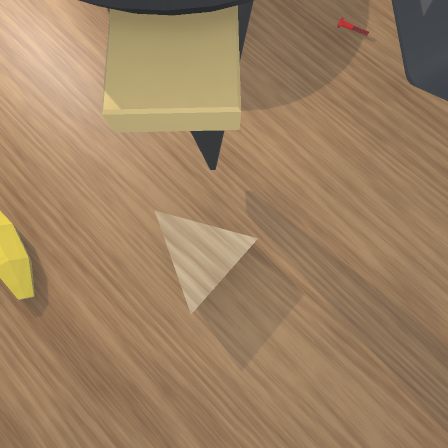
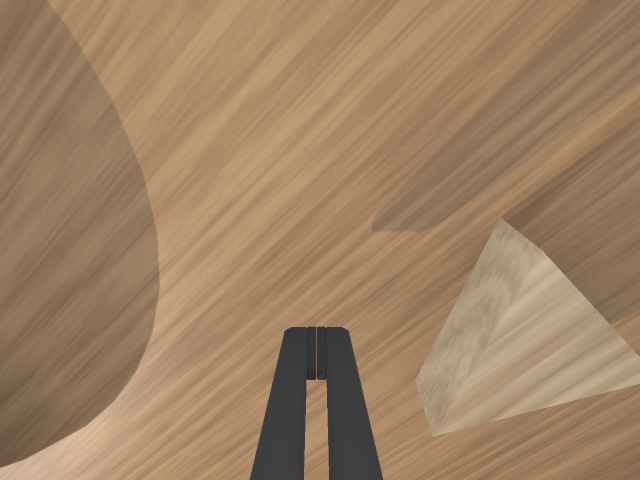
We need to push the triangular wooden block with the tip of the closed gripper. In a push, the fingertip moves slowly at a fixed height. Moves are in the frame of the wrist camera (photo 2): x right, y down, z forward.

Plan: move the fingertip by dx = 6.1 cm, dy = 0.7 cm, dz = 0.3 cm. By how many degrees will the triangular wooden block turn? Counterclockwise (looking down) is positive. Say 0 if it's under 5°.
0
